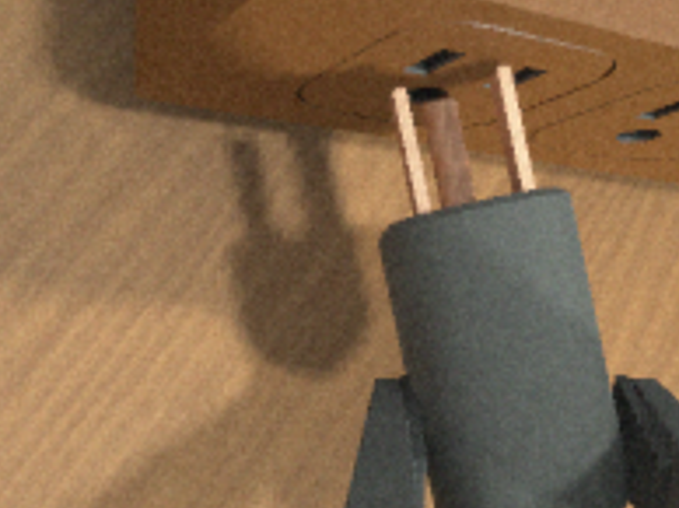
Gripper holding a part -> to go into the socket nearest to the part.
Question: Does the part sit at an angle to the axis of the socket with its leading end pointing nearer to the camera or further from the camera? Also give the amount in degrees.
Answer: Nearer, 7 deg

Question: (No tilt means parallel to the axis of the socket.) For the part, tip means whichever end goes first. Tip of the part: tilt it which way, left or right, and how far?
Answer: 11° to the right

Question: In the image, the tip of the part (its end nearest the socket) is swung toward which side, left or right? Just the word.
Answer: left

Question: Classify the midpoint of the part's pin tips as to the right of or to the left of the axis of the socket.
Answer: Left

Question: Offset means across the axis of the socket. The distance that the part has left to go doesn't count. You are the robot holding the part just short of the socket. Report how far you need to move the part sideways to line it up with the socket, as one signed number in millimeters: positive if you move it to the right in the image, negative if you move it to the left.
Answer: +1.0 mm

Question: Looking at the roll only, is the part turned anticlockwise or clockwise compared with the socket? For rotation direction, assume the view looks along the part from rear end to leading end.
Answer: Anticlockwise

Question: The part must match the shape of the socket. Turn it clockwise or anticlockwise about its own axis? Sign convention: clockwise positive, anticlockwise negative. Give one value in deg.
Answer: 31

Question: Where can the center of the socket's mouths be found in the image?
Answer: (450, 83)

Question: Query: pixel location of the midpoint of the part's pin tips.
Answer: (442, 90)

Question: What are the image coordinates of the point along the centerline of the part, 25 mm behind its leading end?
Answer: (483, 284)

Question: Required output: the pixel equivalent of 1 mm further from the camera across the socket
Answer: 2.6

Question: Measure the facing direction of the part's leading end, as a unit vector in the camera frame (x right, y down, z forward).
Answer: [-0.21, -0.98, -0.02]

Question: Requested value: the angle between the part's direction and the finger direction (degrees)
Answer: 65 deg

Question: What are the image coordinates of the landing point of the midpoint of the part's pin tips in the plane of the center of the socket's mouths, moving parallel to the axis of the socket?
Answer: (442, 81)
